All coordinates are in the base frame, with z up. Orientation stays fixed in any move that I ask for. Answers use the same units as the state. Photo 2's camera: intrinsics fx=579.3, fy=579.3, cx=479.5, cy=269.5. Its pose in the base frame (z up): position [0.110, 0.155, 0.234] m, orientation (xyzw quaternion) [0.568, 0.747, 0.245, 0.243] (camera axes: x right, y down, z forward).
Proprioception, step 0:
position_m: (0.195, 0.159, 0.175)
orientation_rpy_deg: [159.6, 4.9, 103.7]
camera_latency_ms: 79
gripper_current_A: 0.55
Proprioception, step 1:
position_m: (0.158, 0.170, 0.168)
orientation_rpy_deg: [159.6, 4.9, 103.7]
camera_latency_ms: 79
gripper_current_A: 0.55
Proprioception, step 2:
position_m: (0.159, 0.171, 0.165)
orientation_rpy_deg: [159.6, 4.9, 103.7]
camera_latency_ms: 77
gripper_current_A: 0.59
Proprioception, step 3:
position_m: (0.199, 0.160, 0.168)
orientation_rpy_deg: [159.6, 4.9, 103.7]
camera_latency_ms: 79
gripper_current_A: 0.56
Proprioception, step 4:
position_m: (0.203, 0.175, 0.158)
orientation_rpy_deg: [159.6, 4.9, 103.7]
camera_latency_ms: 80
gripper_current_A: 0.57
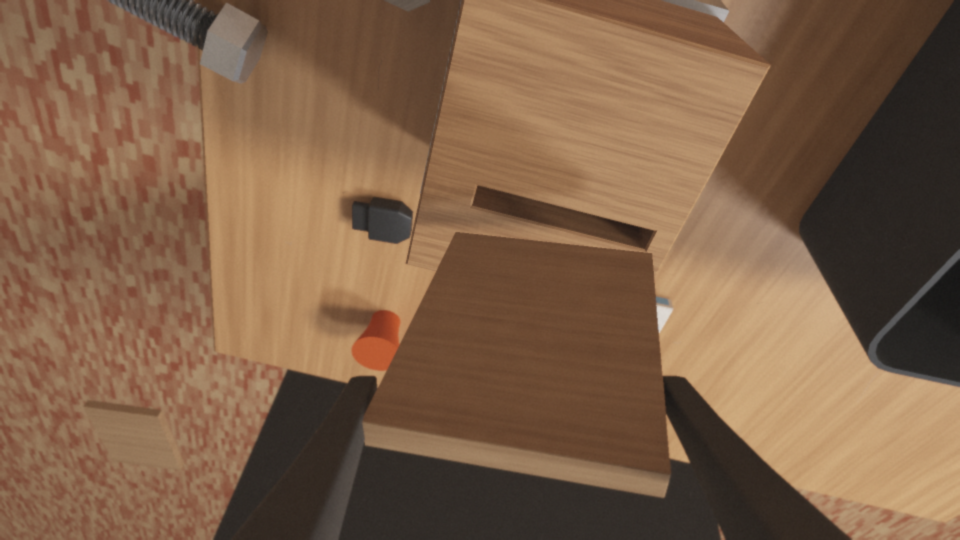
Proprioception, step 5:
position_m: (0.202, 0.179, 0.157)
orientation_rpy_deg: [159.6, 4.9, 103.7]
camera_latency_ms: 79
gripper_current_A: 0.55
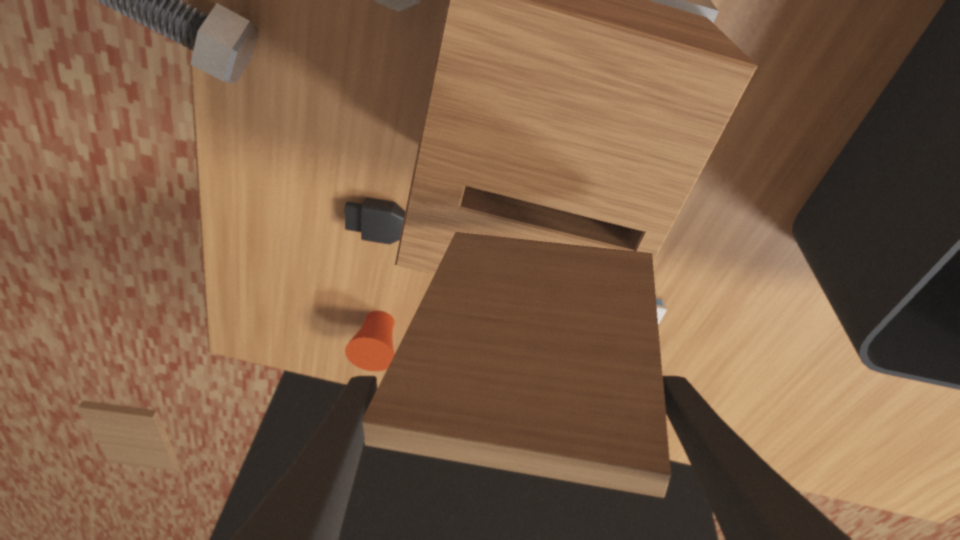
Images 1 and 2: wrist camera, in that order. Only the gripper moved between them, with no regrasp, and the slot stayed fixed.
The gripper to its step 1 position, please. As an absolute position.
(0.158, 0.170, 0.168)
